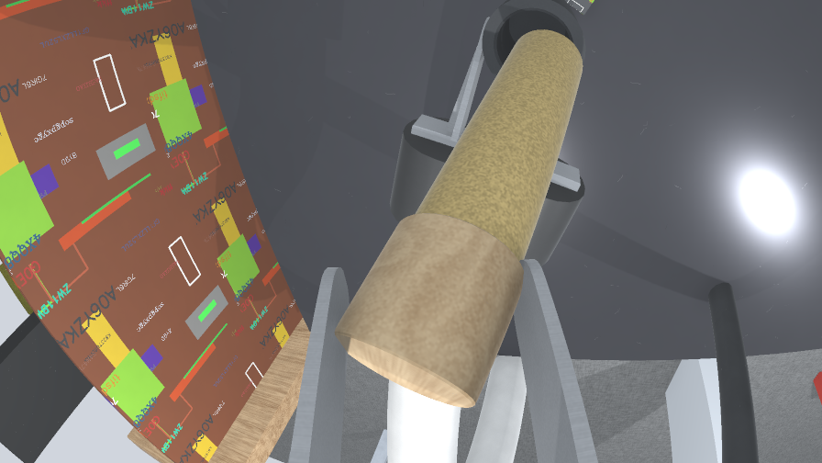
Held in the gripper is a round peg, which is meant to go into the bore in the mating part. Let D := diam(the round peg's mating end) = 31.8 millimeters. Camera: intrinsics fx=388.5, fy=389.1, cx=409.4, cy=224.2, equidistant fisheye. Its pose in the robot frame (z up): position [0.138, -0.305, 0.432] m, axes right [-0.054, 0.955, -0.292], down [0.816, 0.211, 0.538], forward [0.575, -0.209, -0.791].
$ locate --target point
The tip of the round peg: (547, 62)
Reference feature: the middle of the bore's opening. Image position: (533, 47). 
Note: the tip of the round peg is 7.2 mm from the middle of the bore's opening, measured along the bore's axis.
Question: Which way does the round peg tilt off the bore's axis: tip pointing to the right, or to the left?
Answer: right

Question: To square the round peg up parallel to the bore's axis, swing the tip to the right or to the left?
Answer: left

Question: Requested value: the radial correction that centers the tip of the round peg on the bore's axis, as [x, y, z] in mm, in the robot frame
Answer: [-4.0, -6.9, 0.2]
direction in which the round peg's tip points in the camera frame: [0.44, -0.76, 0.48]
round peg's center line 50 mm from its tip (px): (518, 129)

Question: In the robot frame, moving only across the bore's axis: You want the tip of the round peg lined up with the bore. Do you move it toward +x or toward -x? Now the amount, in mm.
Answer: -x, 4.0 mm

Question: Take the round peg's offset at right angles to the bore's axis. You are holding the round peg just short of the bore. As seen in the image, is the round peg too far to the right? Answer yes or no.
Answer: Yes

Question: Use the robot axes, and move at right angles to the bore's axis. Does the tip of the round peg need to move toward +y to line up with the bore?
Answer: no

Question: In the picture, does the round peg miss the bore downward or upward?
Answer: It misses downward in the picture.

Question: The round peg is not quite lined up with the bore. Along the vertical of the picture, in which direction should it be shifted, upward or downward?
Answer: Upward
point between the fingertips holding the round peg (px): (431, 276)
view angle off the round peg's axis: 31°

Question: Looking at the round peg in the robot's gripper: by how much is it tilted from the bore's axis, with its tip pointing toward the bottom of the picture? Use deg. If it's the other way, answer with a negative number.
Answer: -16

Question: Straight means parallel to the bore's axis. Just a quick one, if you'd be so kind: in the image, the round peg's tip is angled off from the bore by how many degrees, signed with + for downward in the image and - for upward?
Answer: -16°
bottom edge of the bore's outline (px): (529, 82)
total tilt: 18°
